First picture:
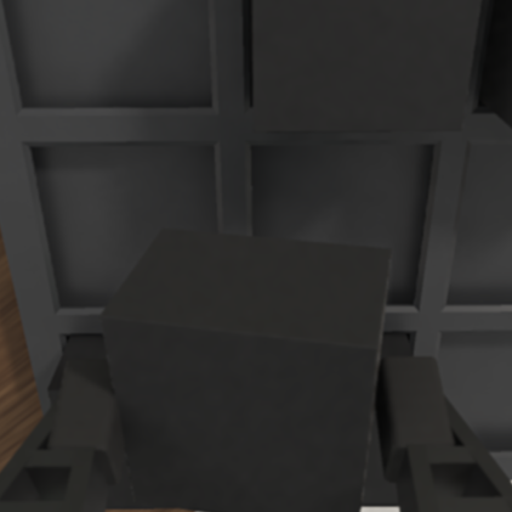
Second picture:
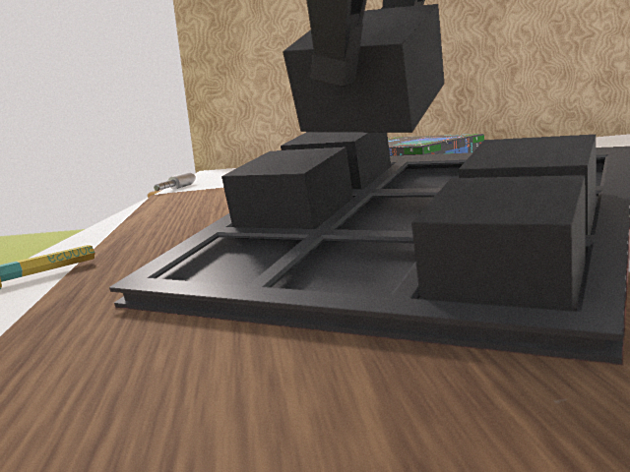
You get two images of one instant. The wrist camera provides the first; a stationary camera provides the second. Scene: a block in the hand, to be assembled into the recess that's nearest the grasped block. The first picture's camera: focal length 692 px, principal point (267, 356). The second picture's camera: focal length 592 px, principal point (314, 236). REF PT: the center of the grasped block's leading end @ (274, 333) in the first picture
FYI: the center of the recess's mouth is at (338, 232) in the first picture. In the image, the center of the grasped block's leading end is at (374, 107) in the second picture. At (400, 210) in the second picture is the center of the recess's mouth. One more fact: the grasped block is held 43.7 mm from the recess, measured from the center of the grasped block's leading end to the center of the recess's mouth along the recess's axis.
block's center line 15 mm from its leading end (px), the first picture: (256, 384)
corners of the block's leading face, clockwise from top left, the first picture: (162, 227), (391, 248), (372, 425), (181, 400)
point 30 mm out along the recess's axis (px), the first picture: (352, 292)
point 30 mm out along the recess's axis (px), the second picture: (392, 135)
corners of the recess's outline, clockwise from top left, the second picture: (332, 228), (372, 193), (465, 192), (436, 230)
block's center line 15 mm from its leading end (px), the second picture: (368, 65)
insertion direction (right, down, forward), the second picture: [0.16, 0.92, 0.35]
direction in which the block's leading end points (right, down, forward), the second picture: [0.19, 0.82, 0.54]
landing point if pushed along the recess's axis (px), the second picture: (389, 224)
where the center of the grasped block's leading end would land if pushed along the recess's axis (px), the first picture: (270, 237)
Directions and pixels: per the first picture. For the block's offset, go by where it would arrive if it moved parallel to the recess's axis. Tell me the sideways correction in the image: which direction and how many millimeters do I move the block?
Right, 16 mm
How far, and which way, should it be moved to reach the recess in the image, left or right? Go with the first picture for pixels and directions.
16 mm right
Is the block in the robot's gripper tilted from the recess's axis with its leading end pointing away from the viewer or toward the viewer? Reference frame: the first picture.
toward
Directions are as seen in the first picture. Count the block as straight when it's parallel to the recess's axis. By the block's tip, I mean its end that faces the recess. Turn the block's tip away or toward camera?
away
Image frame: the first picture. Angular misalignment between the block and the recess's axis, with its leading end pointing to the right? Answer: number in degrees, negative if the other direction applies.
+13
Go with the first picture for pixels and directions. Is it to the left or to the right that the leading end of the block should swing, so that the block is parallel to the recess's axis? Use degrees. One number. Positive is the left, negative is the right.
+13
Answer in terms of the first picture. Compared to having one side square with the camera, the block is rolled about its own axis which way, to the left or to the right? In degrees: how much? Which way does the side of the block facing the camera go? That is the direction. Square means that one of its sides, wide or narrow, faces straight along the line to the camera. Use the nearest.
left, 16 degrees
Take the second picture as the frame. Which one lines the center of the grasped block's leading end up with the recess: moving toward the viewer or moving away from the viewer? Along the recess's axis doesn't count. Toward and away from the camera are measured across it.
away
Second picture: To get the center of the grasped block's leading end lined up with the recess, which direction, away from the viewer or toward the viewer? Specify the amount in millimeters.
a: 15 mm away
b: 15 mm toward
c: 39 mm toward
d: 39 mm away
a
